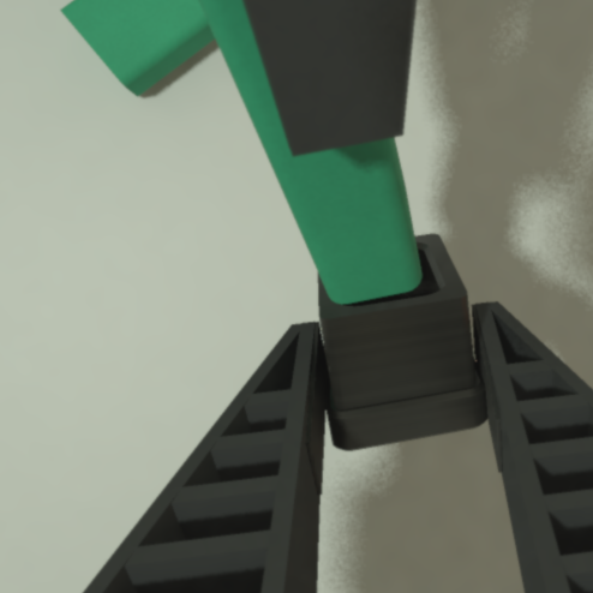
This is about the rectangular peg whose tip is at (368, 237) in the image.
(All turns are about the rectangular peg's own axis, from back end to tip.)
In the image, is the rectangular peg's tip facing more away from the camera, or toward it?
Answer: Away
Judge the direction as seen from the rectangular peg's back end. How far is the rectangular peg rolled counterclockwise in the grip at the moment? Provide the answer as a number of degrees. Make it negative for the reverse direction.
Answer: -10
